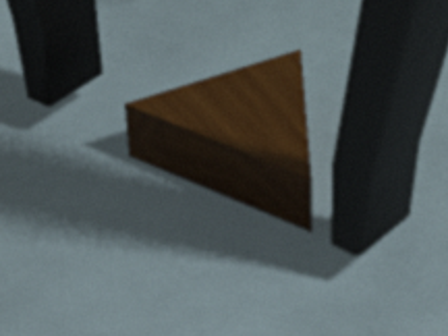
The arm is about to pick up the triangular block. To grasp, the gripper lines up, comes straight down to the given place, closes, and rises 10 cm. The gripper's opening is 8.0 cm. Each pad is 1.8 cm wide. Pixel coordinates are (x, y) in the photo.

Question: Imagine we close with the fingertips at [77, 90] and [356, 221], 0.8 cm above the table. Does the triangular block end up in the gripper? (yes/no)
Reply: yes
